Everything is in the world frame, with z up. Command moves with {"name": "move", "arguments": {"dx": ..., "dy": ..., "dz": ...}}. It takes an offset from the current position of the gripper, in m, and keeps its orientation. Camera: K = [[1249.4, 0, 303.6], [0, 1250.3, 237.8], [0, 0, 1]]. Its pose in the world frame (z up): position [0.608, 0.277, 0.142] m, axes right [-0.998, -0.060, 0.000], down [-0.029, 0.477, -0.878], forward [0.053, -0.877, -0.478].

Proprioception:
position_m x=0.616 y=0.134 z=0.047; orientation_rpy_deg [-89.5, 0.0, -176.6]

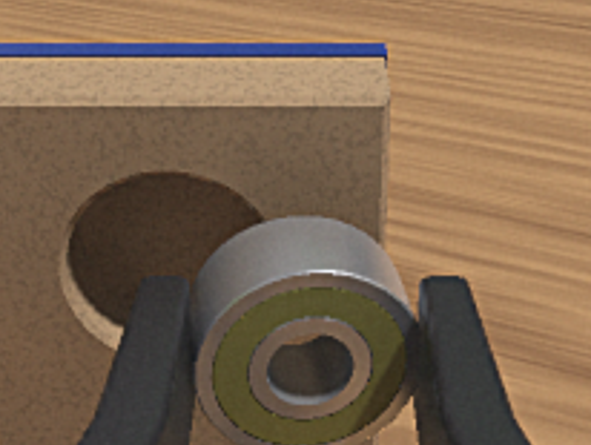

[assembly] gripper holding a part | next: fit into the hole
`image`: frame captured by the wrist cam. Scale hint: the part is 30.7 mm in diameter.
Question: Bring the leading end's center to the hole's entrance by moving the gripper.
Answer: {"name": "move", "arguments": {"dx": 0.019, "dy": -0.009, "dz": 0.000}}

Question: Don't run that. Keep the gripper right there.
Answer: {"name": "move", "arguments": {"dx": 0.000, "dy": 0.000, "dz": 0.000}}
